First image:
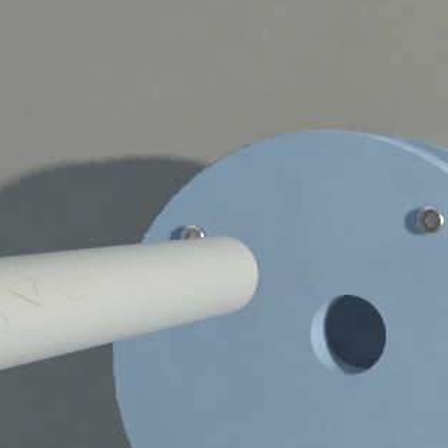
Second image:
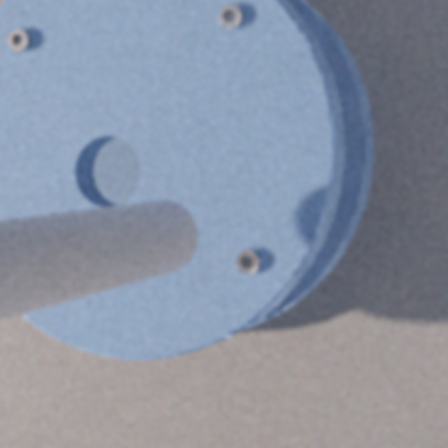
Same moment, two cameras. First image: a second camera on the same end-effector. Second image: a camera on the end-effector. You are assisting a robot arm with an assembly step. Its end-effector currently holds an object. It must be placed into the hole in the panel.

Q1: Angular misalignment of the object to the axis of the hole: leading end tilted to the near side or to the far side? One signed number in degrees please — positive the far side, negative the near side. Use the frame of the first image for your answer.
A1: 0
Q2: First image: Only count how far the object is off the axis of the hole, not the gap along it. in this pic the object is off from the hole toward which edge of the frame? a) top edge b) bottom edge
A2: a
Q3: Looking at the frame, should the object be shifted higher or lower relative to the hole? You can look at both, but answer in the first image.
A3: Lower
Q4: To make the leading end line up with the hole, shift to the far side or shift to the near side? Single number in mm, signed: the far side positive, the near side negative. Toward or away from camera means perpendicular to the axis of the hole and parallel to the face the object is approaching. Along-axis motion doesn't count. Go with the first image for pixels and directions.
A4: -12.8
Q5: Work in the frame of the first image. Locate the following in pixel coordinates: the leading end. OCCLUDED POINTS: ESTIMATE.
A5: [224, 274]
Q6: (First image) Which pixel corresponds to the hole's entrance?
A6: [348, 334]
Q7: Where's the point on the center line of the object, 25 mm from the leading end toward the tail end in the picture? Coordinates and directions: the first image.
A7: [137, 289]
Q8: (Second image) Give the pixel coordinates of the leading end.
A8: [166, 236]
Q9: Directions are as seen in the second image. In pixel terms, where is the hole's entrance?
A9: [107, 171]
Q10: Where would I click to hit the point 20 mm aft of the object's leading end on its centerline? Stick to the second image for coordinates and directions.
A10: [105, 248]
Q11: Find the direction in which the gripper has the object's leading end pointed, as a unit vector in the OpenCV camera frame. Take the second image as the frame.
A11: [0.22, 0.02, 0.97]
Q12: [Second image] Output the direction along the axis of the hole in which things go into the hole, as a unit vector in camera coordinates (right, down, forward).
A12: [0.22, 0.02, 0.98]
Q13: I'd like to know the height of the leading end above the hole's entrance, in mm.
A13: 10.4
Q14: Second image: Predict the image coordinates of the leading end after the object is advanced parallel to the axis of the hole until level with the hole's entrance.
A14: [192, 231]
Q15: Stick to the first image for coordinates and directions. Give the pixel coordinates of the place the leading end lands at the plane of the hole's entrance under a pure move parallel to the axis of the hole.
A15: [253, 268]
